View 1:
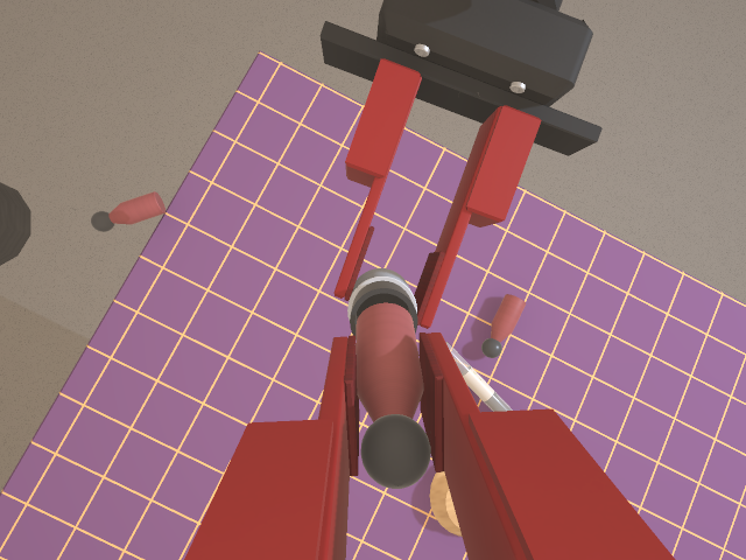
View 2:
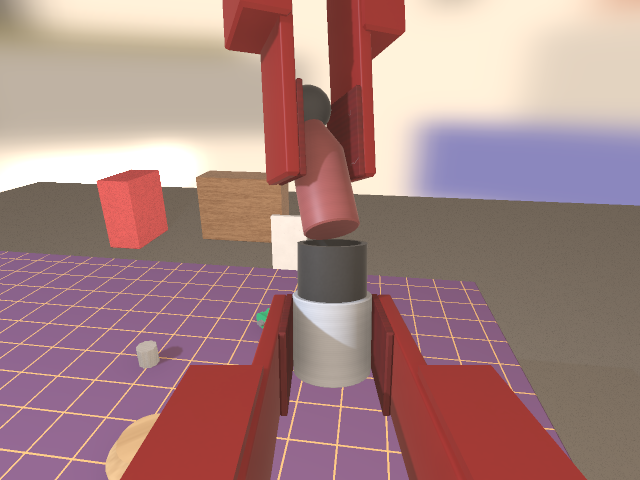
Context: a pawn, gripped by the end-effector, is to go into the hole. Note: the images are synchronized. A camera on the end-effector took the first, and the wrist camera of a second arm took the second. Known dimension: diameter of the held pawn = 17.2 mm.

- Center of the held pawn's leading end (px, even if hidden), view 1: [384, 324]
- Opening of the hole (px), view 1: [383, 321]
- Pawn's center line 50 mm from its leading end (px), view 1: [398, 478]
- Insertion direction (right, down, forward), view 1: [0.00, -0.15, 0.99]
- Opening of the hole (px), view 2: [332, 242]
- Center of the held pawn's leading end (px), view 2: [332, 230]
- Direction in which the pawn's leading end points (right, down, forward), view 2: [0.17, 0.94, -0.29]
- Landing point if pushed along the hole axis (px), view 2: [332, 242]
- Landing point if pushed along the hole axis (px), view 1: [384, 321]
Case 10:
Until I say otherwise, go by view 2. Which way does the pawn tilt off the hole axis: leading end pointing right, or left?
Right
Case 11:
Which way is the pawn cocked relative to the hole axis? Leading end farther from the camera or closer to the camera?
Closer
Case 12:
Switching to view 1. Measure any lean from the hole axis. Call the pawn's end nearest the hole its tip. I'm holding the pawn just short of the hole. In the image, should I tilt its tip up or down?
Down
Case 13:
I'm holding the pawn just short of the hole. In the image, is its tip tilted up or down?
Up
